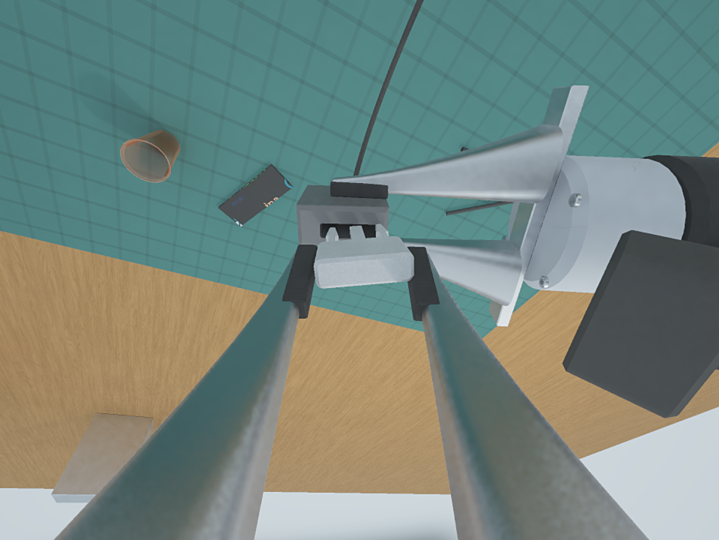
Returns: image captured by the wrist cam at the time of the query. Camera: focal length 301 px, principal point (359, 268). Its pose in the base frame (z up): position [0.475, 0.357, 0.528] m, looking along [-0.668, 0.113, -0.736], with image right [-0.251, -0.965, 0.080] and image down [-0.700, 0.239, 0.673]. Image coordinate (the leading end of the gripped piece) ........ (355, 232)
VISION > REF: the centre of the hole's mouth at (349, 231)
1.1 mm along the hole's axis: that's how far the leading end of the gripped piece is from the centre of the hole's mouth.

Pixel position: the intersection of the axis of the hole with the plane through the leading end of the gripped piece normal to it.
(349, 232)
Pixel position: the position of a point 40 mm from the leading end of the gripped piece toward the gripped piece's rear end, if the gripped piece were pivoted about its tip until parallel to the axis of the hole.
(356, 284)
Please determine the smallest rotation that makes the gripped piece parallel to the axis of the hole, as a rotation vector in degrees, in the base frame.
[-5, -7, 1]
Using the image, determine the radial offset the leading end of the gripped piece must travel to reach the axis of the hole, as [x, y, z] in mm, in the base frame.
[0.8, 2.6, -0.2]
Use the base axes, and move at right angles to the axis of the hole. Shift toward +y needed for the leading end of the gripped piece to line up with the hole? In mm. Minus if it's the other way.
2.6
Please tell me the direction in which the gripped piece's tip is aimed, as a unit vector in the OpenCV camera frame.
[-0.07, -0.35, 0.93]
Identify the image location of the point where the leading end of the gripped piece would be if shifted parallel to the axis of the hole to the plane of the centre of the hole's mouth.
(355, 231)
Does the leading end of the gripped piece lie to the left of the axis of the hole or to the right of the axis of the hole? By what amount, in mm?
Right, 2.7 mm
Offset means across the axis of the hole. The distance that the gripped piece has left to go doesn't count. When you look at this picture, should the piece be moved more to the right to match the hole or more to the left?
left
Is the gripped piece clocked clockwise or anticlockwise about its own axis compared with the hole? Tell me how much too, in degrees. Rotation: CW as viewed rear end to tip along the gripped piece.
Anticlockwise, 5°
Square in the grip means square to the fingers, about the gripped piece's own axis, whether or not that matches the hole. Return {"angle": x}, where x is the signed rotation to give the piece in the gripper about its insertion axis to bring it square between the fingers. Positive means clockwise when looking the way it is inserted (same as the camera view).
{"angle": 4}
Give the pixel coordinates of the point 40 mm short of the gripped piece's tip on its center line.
(363, 266)
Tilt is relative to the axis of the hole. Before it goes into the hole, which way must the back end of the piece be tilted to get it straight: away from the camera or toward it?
The back end must be tilted 8° away from the camera.
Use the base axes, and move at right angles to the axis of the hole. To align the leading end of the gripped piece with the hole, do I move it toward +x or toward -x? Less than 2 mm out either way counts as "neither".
neither
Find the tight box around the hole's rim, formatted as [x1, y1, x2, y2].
[319, 223, 379, 239]
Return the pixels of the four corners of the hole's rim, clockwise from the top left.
(319, 223), (379, 224), (378, 239), (320, 237)
